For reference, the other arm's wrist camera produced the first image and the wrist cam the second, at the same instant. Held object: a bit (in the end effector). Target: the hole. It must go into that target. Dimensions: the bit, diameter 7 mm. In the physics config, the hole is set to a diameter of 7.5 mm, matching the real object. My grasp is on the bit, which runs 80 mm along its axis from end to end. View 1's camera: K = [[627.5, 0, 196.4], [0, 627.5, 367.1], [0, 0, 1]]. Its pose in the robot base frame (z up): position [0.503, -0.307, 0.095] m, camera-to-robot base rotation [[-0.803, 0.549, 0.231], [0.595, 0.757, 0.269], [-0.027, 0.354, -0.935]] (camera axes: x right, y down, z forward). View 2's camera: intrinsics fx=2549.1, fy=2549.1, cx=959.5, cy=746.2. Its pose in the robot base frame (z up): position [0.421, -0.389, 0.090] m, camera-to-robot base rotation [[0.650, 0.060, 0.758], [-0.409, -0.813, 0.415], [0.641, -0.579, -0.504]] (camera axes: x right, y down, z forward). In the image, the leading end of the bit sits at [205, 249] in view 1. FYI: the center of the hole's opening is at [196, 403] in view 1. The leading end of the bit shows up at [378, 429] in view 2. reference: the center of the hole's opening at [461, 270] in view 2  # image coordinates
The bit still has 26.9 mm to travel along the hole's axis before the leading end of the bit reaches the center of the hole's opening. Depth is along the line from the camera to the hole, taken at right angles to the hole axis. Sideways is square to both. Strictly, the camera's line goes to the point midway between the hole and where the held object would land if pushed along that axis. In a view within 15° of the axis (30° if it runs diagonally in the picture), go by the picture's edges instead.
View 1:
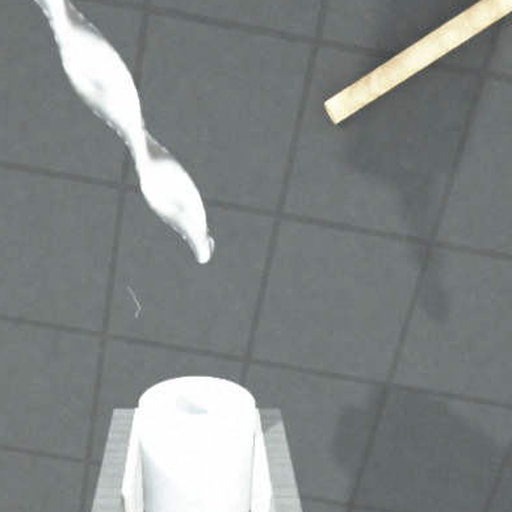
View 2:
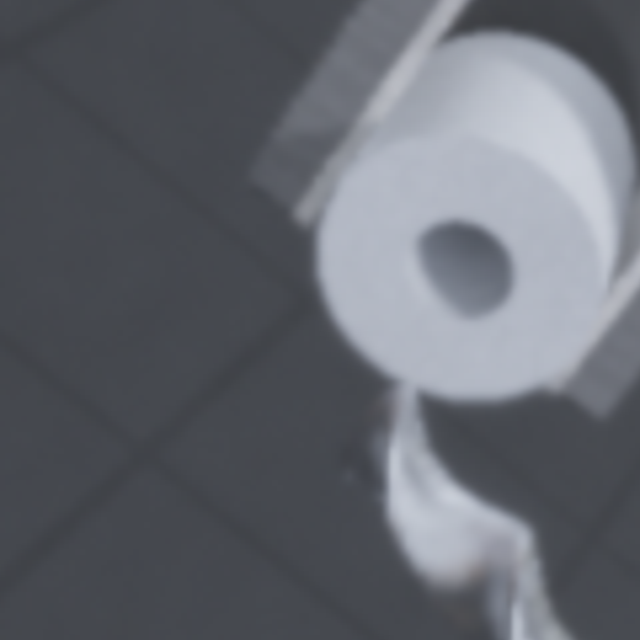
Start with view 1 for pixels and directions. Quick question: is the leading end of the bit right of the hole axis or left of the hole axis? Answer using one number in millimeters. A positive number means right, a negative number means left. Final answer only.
1.2
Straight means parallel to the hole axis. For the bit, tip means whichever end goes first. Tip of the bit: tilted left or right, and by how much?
Right by 28.5°
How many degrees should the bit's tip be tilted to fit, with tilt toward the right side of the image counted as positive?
-28.5°
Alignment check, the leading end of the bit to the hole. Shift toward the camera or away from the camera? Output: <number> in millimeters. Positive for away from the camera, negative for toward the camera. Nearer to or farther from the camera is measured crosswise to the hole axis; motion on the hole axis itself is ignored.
0.4
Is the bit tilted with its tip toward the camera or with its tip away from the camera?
It's tilted 14.6° with its tip away from the camera.
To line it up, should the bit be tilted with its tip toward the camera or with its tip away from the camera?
Tilt it 14.6° with its tip toward the camera.
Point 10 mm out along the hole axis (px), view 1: [196, 350]
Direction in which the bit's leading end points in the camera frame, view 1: [0.48, 0.66, 0.58]
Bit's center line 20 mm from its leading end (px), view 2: [510, 607]
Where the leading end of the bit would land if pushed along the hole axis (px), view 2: [450, 255]
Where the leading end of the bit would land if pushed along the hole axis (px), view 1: [204, 404]
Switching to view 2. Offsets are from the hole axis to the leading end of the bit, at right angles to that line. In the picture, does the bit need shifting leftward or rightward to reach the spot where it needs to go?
It needs shifting rightward.
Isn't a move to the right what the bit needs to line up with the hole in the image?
Yes
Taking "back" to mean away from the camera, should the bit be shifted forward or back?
back
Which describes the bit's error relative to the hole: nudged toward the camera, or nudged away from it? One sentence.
It's nudged toward the camera.
